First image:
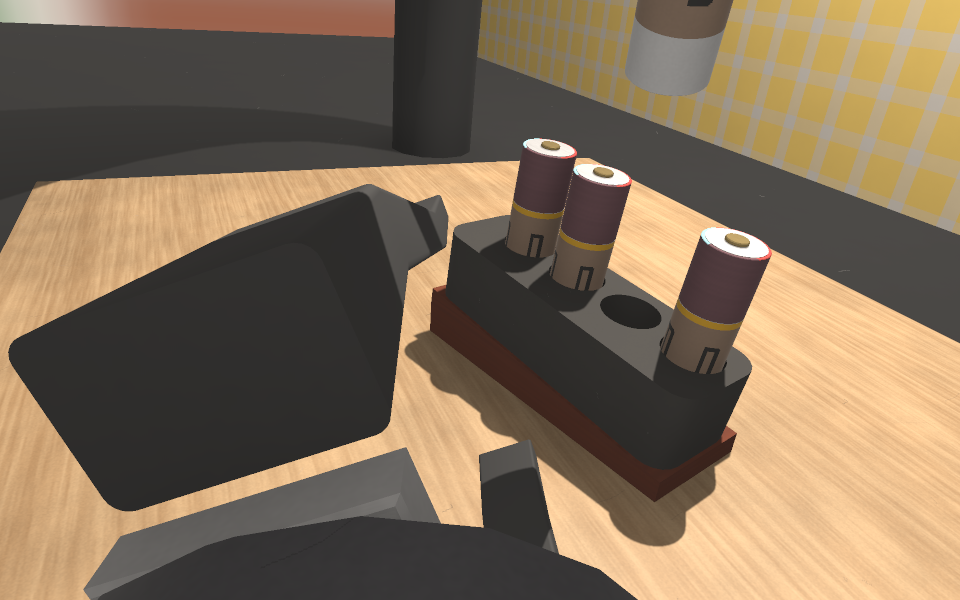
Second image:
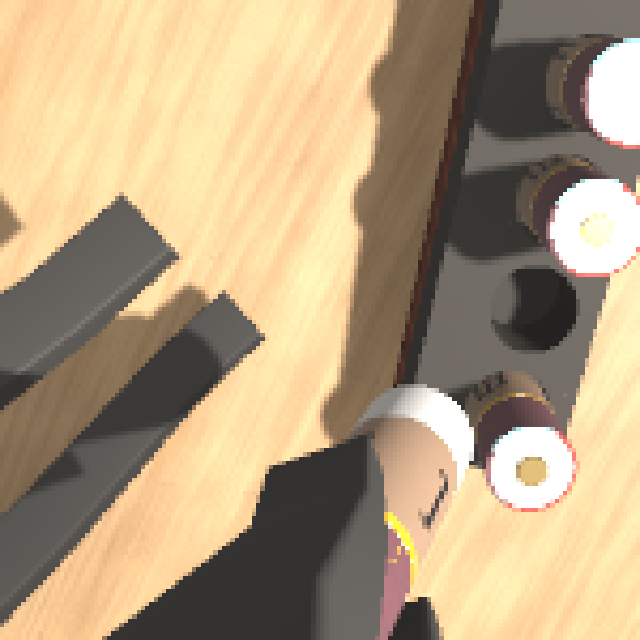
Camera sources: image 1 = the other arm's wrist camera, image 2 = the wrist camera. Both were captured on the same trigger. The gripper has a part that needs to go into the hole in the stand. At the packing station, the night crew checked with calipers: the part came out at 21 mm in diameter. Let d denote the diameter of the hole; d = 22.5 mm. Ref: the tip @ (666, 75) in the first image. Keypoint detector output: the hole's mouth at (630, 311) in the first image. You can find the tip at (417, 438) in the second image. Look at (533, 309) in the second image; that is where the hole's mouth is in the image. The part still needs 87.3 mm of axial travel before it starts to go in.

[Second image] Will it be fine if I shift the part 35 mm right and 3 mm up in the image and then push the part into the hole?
Not yet. Tilt the part's back end 17° right and 5° up in the image, pivoting on its tip. Then make that move, and guide it straight in.
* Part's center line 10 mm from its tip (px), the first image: (675, 36)
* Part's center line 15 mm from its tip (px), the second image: (397, 472)
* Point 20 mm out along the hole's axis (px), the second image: (546, 329)
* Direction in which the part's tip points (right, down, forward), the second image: [0.26, -0.42, 0.87]
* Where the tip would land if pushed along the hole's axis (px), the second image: (396, 322)
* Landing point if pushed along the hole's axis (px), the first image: (587, 351)
